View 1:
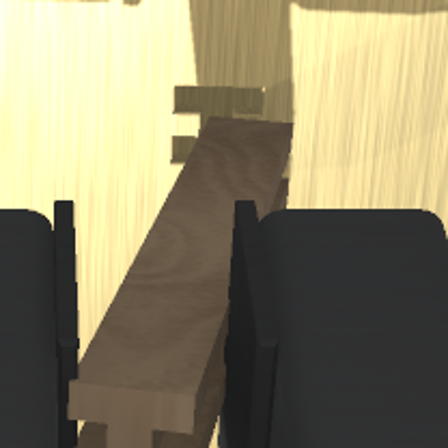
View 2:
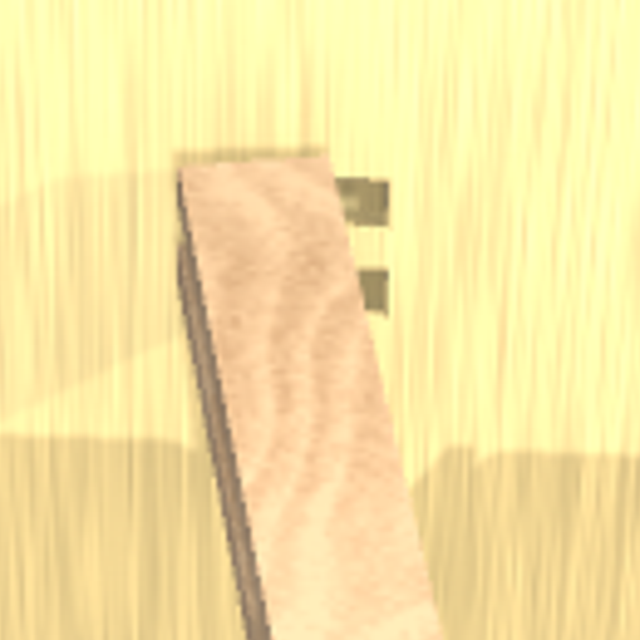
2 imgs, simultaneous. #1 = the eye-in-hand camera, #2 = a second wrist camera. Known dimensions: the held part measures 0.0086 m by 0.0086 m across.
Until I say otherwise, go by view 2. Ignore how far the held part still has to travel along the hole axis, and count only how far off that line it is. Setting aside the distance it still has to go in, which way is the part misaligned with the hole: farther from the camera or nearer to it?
Nearer

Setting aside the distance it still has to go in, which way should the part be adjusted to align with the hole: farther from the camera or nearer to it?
Farther

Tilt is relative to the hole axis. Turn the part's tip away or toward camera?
away

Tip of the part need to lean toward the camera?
No

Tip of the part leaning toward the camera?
Yes

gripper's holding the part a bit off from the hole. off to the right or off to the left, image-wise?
to the left

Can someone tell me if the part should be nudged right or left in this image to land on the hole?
It should be nudged right.

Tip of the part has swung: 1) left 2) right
1
